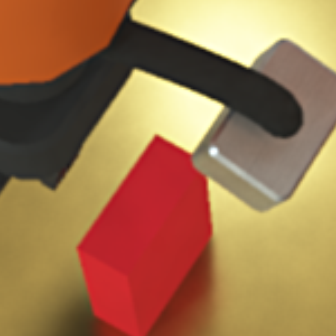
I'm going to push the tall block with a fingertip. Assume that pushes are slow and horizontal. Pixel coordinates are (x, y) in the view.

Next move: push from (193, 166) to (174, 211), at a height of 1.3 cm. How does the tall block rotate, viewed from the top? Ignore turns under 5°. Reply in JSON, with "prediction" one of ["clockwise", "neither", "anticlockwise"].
{"prediction": "neither"}
